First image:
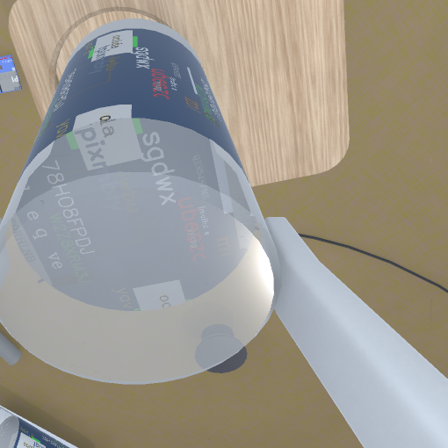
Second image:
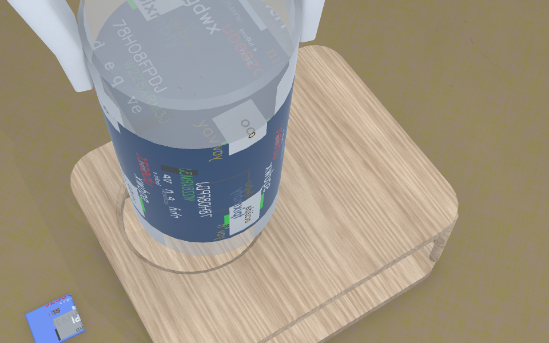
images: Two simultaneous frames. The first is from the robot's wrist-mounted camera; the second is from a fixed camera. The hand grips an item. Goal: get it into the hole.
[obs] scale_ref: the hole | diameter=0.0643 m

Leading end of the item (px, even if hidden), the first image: [133, 89]
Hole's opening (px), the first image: [120, 83]
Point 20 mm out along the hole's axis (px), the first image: [117, 96]
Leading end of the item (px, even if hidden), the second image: [205, 188]
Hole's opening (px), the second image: [193, 202]
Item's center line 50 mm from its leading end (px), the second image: [200, 132]
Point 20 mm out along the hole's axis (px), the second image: [187, 179]
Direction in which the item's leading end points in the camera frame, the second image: [-0.05, 0.43, 0.90]
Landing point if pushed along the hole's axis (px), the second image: [207, 198]
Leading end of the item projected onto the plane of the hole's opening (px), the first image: [134, 84]

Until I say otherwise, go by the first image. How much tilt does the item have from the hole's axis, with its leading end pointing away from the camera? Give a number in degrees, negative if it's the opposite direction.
-4.9

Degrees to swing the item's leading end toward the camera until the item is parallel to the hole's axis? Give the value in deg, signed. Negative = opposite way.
-4.9

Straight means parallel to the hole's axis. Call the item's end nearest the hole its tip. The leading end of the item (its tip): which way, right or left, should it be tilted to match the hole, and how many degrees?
Right, 3.3°

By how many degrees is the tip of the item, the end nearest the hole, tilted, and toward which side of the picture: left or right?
3.3° to the left
